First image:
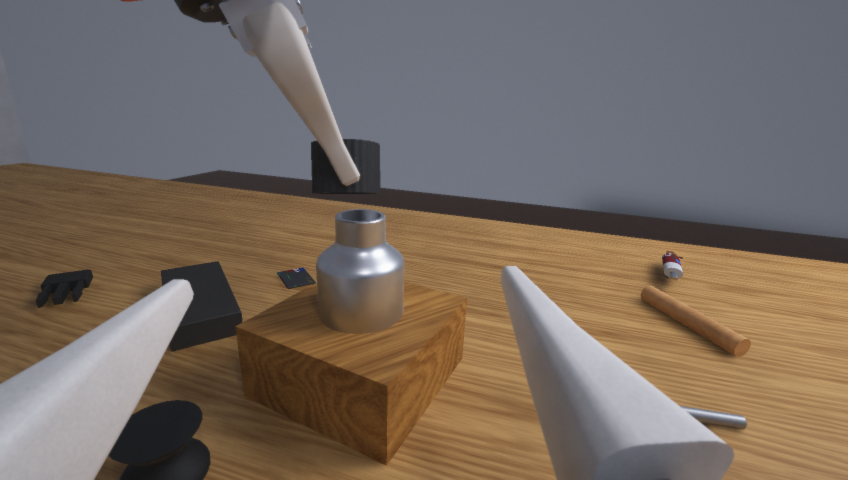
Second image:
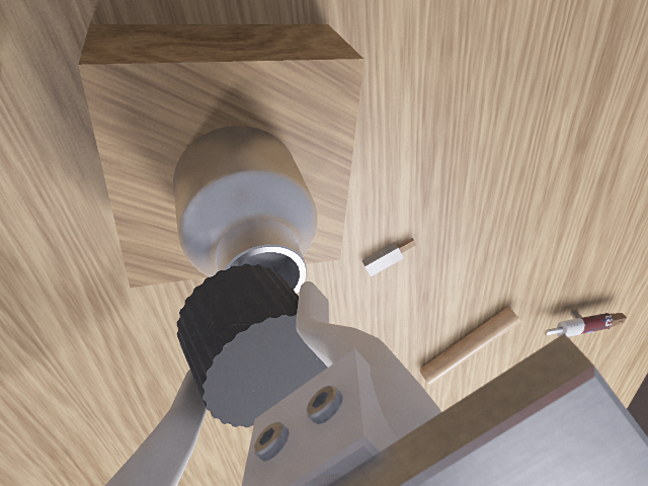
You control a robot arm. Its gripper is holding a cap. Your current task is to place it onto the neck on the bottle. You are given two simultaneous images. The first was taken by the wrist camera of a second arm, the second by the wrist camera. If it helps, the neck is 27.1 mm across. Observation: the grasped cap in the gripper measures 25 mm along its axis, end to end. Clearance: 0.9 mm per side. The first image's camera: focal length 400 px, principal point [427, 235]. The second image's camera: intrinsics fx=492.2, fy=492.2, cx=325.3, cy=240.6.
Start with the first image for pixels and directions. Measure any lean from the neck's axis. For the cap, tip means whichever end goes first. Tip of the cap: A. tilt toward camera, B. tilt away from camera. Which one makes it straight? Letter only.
B
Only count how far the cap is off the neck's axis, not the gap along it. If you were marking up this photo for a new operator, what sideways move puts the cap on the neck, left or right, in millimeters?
Right, 6.7 mm
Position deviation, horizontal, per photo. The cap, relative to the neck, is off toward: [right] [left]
Left
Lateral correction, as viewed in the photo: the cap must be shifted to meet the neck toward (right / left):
Right
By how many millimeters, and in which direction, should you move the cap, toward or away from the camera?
8.2 mm away from the camera
